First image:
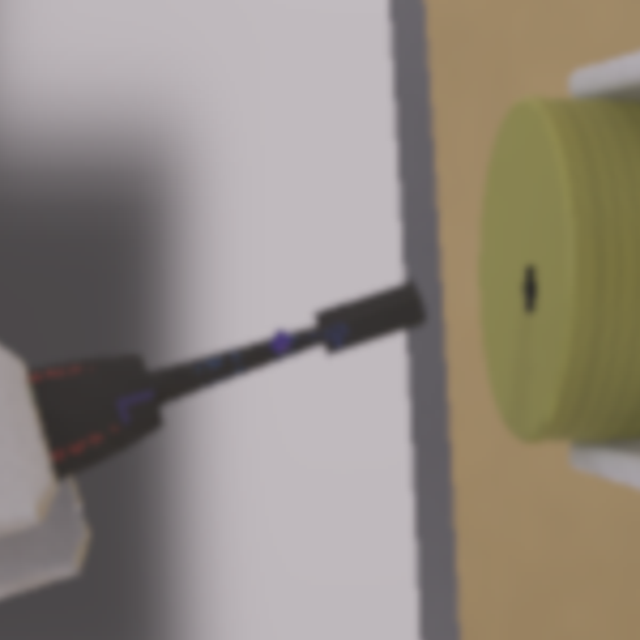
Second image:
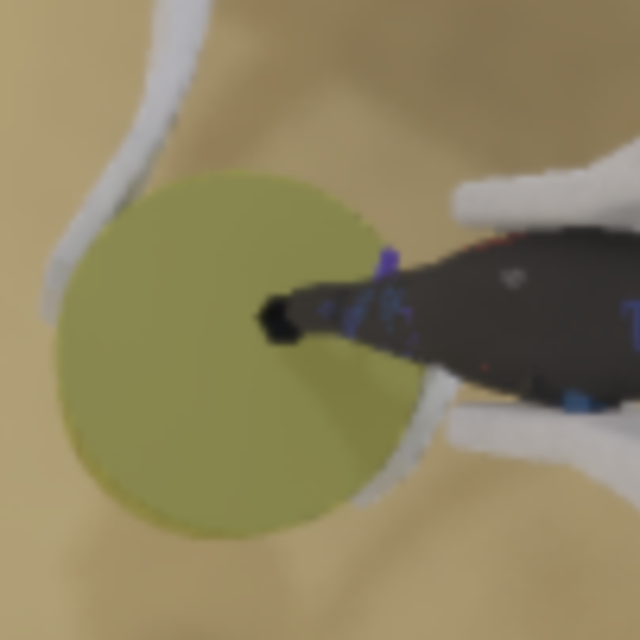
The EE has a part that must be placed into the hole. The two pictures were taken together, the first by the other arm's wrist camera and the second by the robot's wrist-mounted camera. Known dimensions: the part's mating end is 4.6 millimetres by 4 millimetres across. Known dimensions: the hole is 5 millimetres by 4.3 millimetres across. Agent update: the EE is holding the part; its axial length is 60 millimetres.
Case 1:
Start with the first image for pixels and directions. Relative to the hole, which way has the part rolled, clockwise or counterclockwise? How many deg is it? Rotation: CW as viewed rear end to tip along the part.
Can't tell exactly from this view: probably between 8° counterclockwise and 39° counterclockwise. I'd look again from closer, or from another side.
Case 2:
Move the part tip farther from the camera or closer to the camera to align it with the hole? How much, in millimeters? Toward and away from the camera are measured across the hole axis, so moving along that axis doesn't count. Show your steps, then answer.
Tip at [418, 302], hole at [530, 289]
Gap along the axis ≈ 10.8 mm
Pushed straight in, it lands at [530, 301]
Its miss has a component of 0.0 px closer to the camera
Scale that way ≈ 2.85 px/mm
Offset = 0.0 / 2.85 = 0.0 mm
Final answer: 0.0 mm
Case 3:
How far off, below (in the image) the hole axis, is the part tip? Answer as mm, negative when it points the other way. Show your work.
Tip at [418, 302], hole at [530, 289]
Gap along the axis ≈ 10.8 mm
Pushed straight in, it lands at [530, 301]
Its miss has a component of 12.2 px down in the image
Scale that way ≈ 10.56 px/mm
Offset = 12.2 / 10.56 = 1.2 mm
Final answer: 1.2
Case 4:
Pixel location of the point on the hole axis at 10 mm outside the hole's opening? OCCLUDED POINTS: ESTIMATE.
[426, 289]
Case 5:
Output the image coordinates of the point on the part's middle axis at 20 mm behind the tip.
[213, 369]
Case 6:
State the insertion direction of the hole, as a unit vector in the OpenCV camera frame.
[0.99, 0.01, 0.13]
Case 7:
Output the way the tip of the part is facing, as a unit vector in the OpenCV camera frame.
[0.94, -0.30, 0.15]
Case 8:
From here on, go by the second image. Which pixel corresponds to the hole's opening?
[284, 318]
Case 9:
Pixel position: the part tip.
[308, 308]
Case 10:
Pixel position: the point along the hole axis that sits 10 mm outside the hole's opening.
[296, 303]
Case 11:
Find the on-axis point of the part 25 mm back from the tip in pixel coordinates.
[438, 312]
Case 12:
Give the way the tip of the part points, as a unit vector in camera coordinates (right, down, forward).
[-0.28, 0.01, 0.96]
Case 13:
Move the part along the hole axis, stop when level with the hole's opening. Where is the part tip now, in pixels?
[295, 324]
